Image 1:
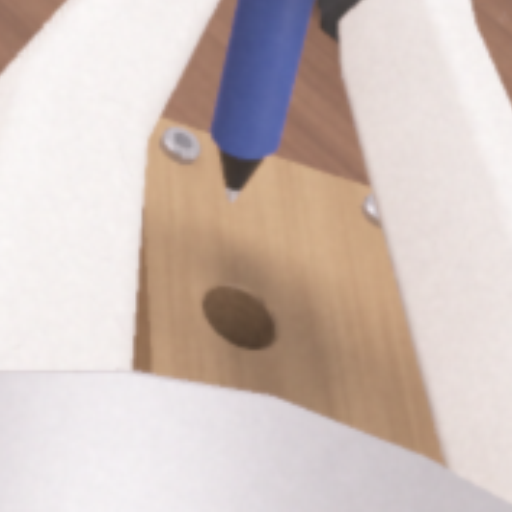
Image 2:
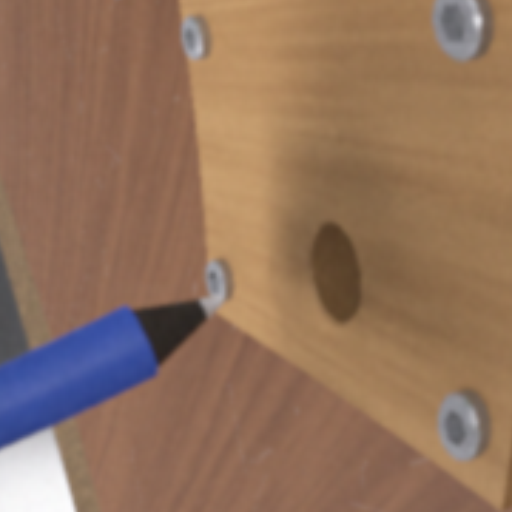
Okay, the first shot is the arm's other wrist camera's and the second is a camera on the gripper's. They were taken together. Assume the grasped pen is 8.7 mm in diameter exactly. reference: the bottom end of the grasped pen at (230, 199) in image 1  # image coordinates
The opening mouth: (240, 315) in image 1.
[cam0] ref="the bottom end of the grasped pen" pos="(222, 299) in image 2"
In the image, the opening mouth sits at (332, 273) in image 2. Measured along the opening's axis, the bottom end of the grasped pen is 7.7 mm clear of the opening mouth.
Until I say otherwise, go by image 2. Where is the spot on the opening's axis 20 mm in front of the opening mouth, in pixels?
(157, 309)

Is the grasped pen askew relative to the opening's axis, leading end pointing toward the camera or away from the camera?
Toward

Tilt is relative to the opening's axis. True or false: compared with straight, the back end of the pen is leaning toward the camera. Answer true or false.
false

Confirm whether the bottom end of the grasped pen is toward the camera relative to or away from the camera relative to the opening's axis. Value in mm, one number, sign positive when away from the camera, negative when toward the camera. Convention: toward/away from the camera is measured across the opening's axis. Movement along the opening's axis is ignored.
12.6

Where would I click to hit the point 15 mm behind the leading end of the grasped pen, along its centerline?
(105, 358)

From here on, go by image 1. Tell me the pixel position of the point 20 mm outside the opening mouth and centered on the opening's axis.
(318, 211)

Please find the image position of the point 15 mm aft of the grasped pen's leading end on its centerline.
(251, 107)

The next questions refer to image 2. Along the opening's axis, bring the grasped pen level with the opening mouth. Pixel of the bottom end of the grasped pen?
(280, 287)

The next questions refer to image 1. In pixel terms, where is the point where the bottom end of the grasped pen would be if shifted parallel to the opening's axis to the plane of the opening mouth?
(203, 238)
